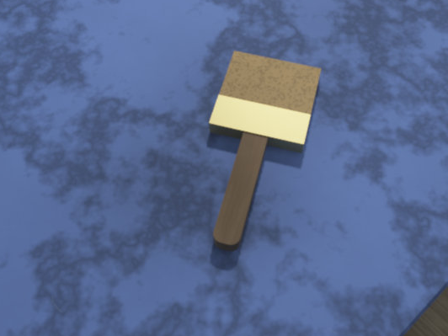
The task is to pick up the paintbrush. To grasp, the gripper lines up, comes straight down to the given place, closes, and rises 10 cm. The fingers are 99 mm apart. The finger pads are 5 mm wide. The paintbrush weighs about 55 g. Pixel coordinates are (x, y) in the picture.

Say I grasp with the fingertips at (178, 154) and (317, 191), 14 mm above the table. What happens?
The fingers miss it, and close on air.
